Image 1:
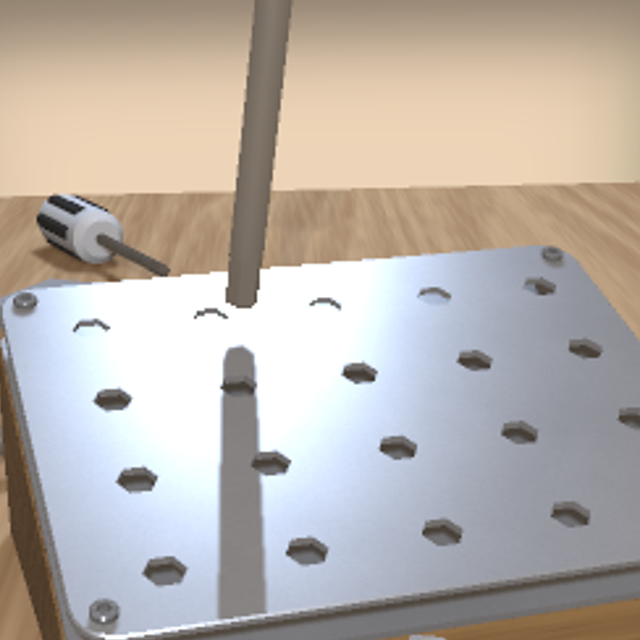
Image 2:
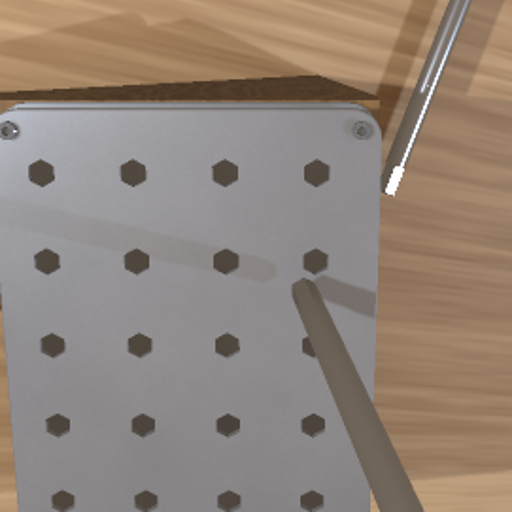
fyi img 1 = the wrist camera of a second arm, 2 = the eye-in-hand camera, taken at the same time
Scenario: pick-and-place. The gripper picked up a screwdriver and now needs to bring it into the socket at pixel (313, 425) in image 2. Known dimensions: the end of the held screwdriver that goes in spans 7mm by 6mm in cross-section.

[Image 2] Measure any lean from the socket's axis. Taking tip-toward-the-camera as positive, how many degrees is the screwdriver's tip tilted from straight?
7 degrees
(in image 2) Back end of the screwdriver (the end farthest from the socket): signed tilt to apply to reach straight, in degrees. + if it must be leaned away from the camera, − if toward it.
-7°
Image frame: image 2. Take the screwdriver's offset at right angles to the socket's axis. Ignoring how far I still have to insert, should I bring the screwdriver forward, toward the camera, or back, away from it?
I should bring it back.
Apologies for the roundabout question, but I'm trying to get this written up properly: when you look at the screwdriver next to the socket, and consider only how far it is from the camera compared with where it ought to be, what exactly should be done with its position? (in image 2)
Move it farther from the camera
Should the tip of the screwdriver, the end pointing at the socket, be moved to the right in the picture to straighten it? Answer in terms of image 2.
Yes
